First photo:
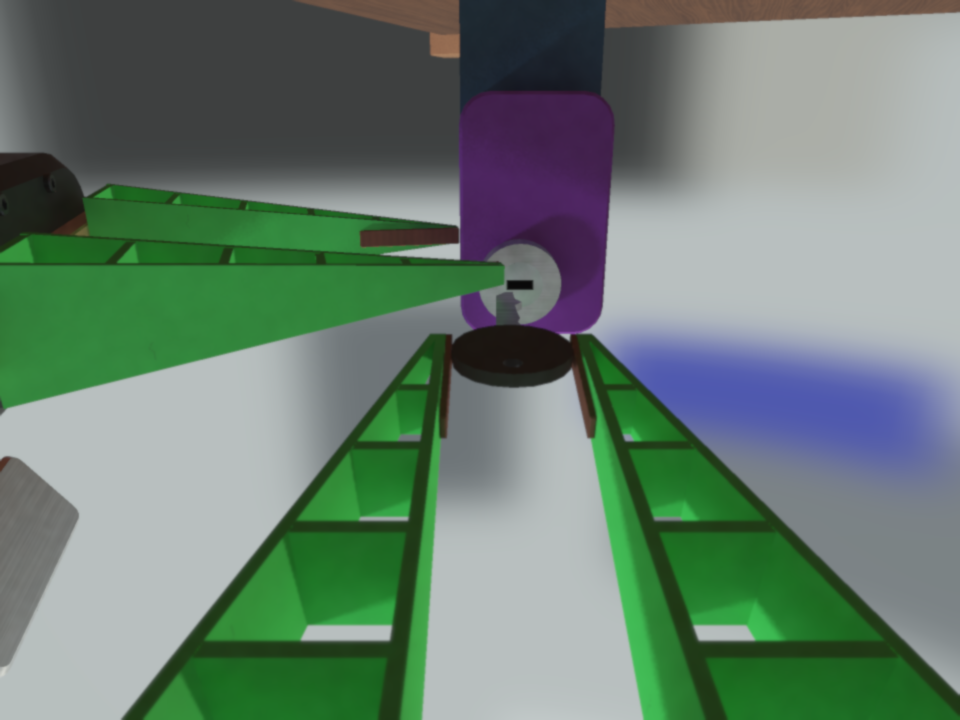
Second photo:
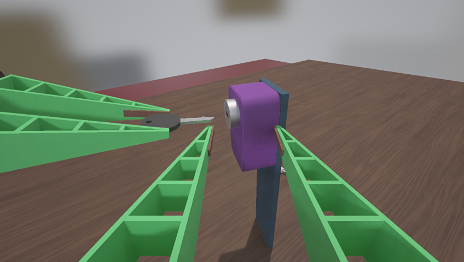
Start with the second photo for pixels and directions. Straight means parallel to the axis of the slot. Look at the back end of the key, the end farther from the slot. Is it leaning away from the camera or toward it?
Toward it
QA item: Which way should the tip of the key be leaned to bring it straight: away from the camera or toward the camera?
The tip should be leaned 3° toward the camera.
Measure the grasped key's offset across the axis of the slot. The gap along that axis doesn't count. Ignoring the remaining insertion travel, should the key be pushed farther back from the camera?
Yes.
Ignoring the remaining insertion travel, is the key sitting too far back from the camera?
No.
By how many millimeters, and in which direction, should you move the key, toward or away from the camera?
3 mm away from the camera
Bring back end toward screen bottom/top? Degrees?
Toward screen bottom, 4°
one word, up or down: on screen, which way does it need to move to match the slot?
up
